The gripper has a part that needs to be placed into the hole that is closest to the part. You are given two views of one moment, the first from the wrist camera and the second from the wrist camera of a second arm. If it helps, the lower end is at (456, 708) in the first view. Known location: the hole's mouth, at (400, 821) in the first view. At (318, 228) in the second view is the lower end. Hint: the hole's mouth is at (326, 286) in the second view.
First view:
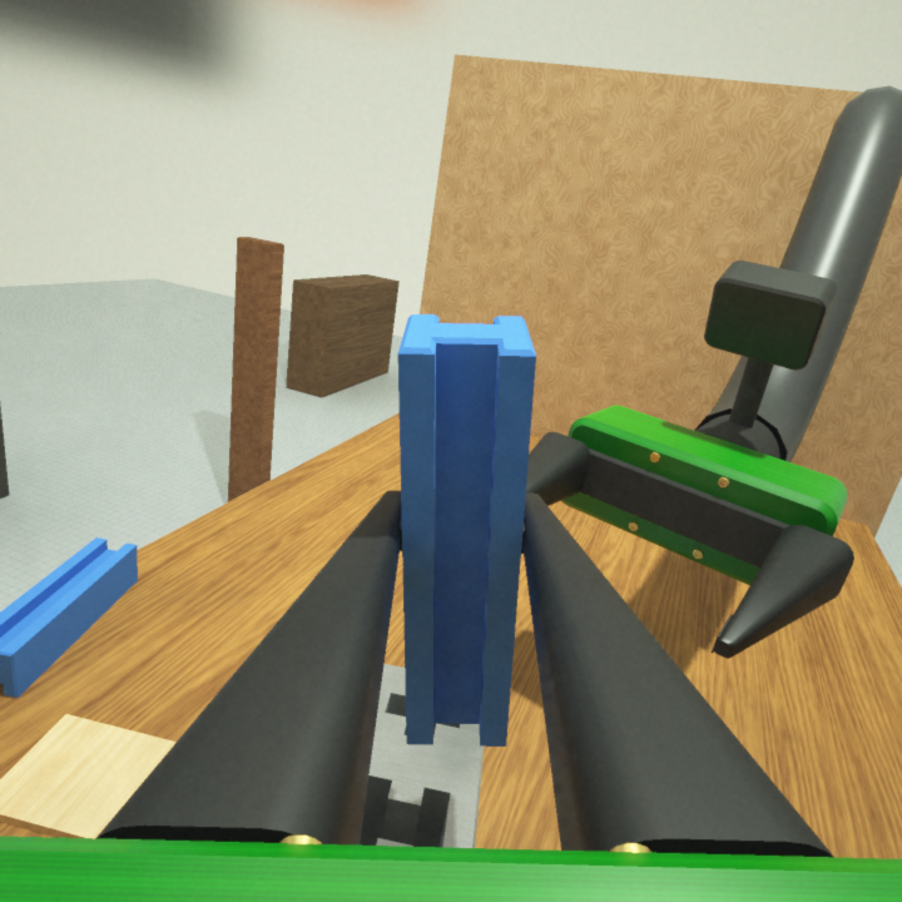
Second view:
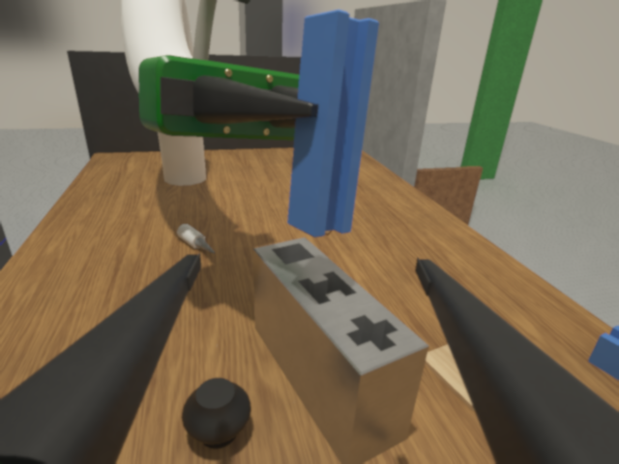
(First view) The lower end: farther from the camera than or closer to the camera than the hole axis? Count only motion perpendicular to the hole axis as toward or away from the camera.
farther

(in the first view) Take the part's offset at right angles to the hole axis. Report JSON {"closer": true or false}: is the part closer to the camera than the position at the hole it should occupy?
{"closer": false}

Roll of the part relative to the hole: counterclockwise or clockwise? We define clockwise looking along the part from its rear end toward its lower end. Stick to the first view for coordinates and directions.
counterclockwise

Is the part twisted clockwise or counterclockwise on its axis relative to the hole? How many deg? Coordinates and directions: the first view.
6 degrees counterclockwise

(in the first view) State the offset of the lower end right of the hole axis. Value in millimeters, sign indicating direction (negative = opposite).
11

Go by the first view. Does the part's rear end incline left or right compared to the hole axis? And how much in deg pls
7 degrees left

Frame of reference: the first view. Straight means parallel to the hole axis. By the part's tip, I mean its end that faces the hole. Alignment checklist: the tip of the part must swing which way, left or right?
left

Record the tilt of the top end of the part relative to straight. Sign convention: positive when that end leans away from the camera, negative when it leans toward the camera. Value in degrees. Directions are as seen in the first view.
-7°

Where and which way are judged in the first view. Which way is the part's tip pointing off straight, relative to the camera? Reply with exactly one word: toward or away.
away

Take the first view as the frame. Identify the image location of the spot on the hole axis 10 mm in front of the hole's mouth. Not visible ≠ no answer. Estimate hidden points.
(404, 798)

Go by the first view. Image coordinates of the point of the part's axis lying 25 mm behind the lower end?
(458, 644)

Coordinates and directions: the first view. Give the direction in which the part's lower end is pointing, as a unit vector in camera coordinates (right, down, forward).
[-0.01, 0.89, 0.45]

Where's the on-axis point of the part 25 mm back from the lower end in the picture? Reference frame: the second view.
(322, 188)

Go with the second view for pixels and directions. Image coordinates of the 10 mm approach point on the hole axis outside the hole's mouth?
(327, 274)

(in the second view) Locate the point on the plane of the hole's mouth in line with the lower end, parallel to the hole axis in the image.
(314, 292)

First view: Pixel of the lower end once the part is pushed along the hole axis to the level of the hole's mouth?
(434, 822)
